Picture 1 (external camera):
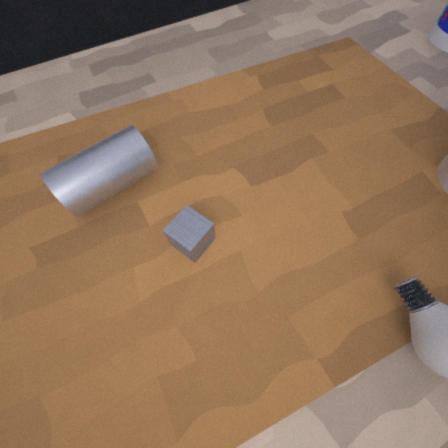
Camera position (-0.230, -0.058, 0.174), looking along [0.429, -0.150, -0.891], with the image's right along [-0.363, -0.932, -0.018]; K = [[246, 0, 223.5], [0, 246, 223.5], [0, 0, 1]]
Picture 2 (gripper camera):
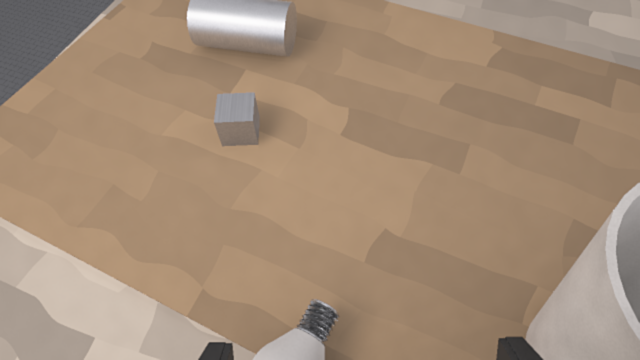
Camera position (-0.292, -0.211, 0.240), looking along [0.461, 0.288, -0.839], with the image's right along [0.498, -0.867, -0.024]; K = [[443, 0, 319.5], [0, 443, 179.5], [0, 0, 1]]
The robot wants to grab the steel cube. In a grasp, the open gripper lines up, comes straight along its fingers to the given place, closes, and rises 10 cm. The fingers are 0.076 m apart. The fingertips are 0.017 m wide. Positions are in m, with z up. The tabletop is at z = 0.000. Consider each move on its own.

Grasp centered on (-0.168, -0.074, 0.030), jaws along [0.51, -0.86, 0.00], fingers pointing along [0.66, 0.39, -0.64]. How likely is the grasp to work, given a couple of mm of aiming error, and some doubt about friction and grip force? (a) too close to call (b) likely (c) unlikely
c

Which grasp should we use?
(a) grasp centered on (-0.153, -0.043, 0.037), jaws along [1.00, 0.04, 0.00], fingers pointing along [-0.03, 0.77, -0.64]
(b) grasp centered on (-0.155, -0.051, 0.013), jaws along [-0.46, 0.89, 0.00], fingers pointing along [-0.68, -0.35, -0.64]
(b)

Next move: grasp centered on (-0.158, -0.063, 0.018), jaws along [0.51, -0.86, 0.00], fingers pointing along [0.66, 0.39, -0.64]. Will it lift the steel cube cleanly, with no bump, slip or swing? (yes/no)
yes

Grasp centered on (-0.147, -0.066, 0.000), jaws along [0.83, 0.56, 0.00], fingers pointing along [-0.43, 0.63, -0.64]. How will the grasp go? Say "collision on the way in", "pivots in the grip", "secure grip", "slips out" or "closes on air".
collision on the way in

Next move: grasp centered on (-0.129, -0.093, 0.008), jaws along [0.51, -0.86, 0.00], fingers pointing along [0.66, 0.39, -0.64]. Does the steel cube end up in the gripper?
No
